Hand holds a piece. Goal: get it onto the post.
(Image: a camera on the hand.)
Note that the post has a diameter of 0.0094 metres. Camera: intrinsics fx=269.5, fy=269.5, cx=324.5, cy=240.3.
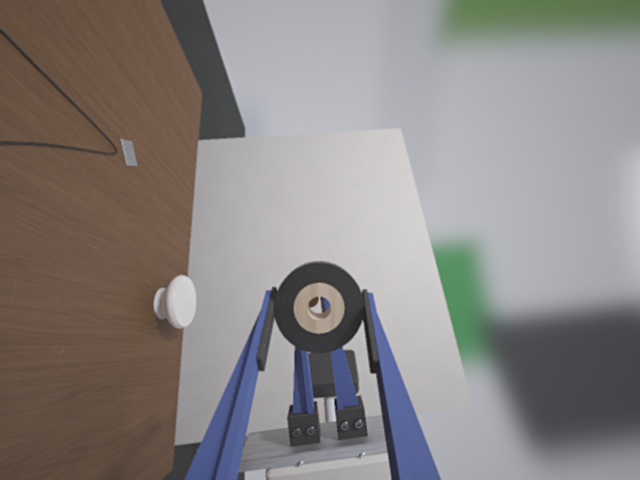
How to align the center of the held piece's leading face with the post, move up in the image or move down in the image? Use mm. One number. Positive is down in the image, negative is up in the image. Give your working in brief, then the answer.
Leading end at (319, 302), post at (309, 298)
Gap along the axis ≈ 5.2 mm
Pushed straight on, it lands at (319, 299)
Its miss has a component of 1.0 px down in the image
Scale that way ≈ 1.95 px/mm
Offset = 1.0 / 1.95 = 0.5 mm
Answer: -0.5
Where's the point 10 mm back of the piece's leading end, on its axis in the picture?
(319, 307)
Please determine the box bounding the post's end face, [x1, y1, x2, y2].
[300, 289, 318, 307]
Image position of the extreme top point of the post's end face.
(309, 289)
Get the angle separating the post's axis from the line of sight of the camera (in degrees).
13
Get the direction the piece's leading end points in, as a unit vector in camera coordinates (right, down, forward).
[-0.01, -0.01, 1.00]
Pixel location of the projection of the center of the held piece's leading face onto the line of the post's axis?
(309, 301)
